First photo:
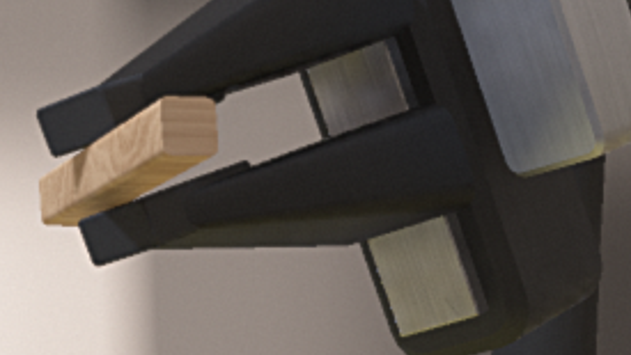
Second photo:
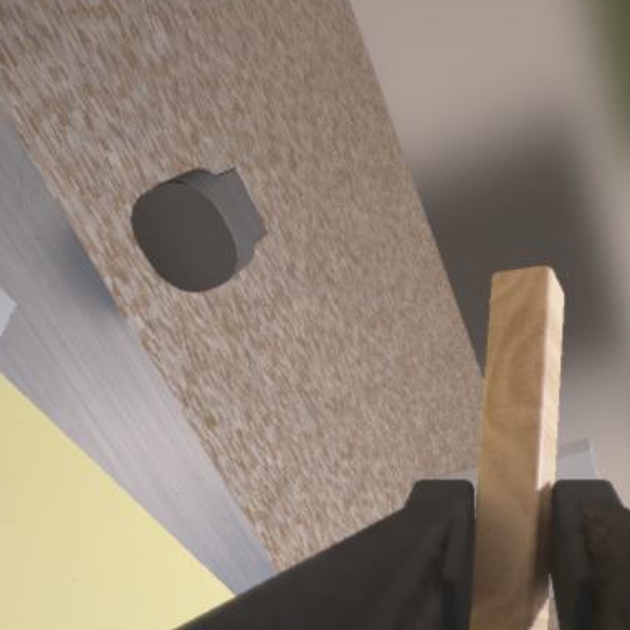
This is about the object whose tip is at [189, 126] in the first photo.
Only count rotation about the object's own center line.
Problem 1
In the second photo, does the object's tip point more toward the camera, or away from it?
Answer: away
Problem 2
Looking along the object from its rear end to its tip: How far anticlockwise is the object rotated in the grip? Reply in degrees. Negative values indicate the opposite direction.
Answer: 19
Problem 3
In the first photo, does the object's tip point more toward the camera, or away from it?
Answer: toward
